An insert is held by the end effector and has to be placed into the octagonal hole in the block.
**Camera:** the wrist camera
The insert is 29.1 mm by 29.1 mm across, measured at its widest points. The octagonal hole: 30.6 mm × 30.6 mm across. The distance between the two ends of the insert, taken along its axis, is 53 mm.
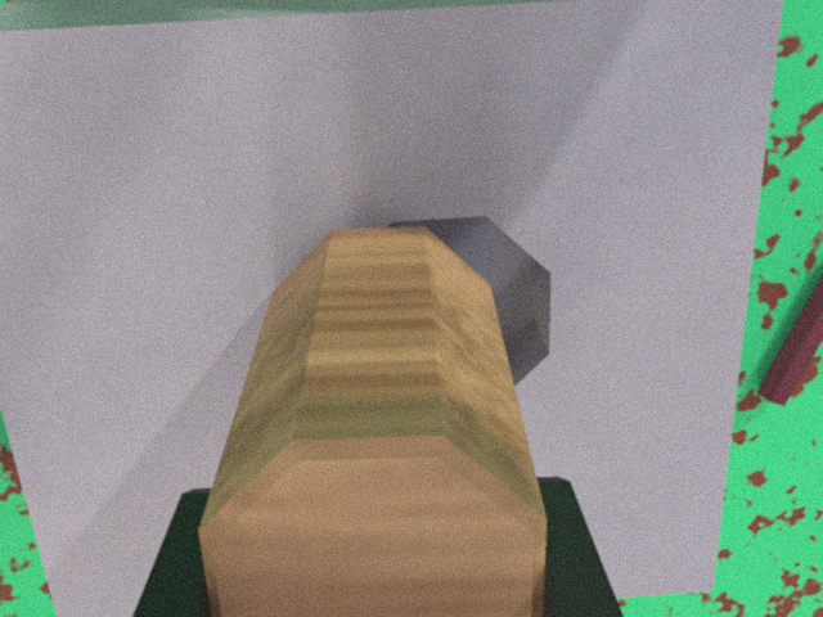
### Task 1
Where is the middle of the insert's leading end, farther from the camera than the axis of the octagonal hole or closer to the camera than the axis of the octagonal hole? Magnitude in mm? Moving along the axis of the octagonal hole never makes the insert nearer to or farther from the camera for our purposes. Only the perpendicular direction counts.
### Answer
2 mm closer
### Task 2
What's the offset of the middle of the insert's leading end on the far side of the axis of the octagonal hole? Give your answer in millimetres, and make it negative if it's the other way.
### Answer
-2
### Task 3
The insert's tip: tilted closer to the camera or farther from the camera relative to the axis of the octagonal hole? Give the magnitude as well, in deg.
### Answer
1 degree farther
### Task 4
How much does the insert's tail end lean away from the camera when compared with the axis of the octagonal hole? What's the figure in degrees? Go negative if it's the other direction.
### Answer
-1
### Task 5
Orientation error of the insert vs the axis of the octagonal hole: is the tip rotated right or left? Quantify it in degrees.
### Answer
2 degrees right
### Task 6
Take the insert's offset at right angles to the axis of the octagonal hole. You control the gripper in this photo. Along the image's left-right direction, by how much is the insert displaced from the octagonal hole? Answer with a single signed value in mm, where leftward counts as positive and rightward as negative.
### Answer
+8 mm
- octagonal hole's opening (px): [442, 321]
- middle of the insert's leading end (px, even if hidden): [383, 324]
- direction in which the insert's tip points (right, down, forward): [-0.01, -0.41, 0.91]
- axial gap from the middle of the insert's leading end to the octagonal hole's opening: 2 mm
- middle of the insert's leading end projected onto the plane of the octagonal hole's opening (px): [382, 319]
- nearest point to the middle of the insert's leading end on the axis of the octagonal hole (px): [443, 327]
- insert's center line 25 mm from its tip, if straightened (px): [389, 421]
